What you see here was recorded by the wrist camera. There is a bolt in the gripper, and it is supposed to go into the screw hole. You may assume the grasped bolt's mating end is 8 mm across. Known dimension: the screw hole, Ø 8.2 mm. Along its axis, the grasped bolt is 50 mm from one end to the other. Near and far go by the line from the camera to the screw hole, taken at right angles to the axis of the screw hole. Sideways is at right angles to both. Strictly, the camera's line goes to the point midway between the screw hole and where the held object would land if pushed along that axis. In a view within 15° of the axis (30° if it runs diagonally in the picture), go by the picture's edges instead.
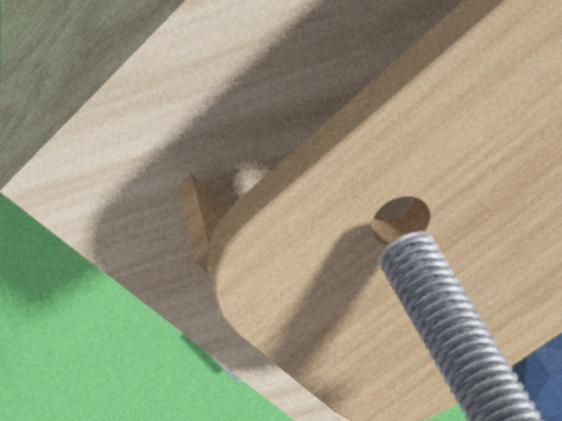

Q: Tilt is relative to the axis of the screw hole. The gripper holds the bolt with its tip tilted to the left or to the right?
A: The tip is tilted to the left.
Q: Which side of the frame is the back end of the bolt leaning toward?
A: Right
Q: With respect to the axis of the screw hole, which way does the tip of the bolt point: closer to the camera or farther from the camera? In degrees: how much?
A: 22° closer
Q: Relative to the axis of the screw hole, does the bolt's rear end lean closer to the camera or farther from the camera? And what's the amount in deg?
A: 22° farther
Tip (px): [404, 249]
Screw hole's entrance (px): [400, 221]
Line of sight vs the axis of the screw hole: 36°
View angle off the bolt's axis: 59°
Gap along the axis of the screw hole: 6.3 mm
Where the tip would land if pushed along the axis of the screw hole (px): [393, 226]
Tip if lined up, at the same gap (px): [412, 245]
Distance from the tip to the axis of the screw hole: 1.1 mm
